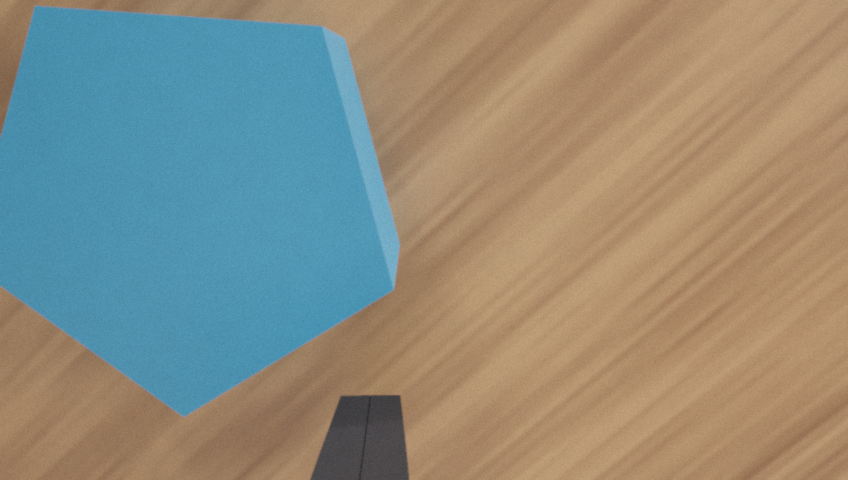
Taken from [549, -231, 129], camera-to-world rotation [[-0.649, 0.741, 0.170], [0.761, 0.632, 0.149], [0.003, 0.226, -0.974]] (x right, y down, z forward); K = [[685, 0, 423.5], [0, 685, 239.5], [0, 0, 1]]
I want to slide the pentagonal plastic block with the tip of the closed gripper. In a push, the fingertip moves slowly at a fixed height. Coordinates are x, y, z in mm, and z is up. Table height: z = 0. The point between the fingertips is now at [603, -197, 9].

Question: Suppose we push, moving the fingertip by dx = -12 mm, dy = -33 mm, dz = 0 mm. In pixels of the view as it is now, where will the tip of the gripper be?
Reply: [276, 266]

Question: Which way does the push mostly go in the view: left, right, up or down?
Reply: up

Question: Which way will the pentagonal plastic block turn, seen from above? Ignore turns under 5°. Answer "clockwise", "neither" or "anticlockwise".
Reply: neither

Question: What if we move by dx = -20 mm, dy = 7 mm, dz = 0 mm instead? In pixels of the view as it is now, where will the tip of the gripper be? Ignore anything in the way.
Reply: [471, 368]
